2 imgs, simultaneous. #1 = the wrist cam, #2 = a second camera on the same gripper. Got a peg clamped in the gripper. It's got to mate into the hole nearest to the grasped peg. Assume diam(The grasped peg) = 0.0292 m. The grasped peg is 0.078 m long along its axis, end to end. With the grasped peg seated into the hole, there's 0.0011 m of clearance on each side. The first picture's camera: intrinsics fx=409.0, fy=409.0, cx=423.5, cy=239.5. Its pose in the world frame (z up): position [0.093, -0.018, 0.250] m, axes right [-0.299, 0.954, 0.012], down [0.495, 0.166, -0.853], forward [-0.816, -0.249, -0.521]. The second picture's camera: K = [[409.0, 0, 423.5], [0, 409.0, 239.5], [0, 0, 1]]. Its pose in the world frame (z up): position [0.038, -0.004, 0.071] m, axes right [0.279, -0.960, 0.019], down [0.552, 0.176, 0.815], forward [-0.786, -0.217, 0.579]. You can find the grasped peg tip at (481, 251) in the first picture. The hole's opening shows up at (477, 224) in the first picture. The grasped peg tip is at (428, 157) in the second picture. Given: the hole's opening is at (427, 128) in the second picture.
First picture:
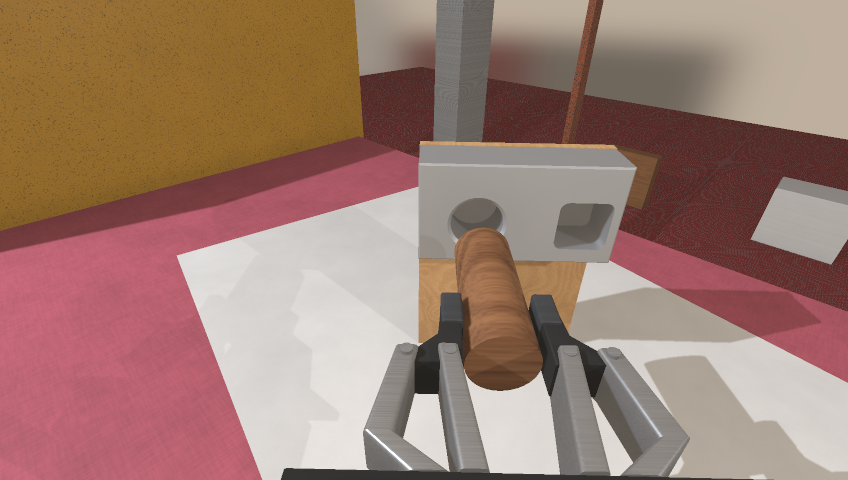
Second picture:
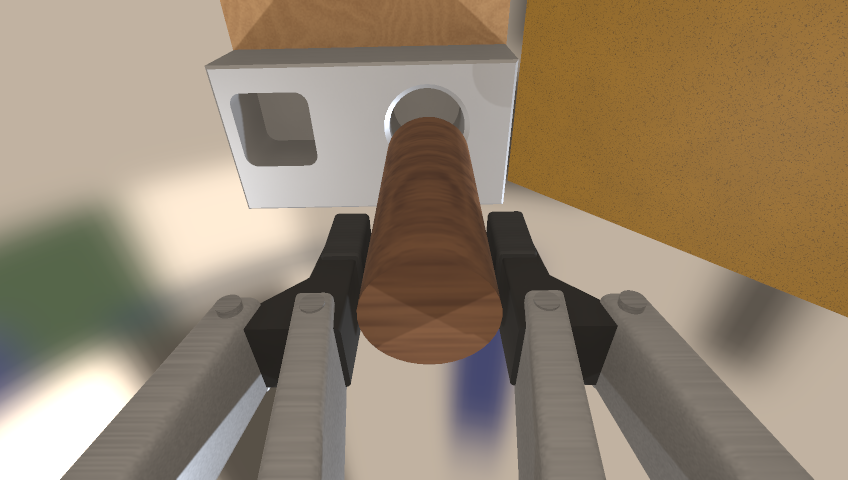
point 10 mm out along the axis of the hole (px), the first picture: (478, 233)

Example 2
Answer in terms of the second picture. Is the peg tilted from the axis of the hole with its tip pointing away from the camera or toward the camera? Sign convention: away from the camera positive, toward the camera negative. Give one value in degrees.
0.0

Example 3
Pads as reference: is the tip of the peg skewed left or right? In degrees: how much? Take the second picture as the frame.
0.0°
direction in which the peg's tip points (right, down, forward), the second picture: [0.00, -0.58, 0.81]
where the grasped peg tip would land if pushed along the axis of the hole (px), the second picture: (427, 128)
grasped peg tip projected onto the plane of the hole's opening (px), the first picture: (477, 224)
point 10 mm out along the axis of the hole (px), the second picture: (427, 137)
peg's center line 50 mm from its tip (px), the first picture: (493, 314)
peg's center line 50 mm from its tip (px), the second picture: (428, 238)
